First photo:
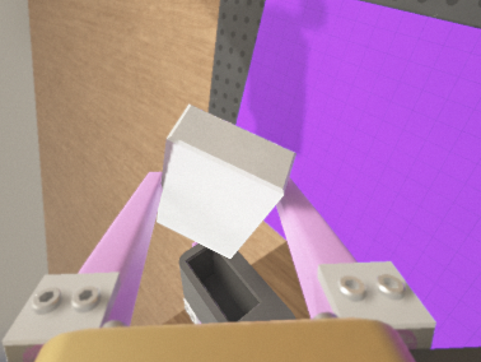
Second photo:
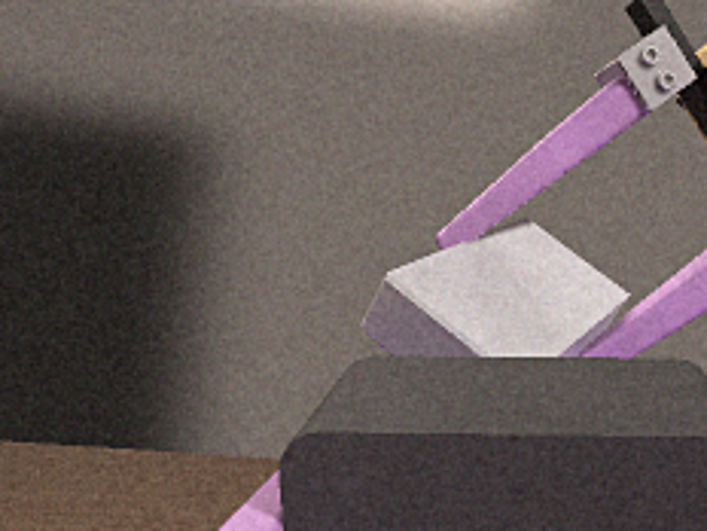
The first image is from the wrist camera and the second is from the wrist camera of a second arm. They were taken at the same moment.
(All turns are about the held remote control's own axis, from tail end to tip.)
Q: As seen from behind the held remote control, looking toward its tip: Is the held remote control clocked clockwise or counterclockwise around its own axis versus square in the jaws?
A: clockwise

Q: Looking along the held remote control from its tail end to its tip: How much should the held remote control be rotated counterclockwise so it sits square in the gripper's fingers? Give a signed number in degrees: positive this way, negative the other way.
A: +25

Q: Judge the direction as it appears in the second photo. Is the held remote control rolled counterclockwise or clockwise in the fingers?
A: counterclockwise

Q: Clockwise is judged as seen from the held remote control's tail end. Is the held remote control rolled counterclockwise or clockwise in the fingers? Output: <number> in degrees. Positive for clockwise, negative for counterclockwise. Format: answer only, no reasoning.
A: +25
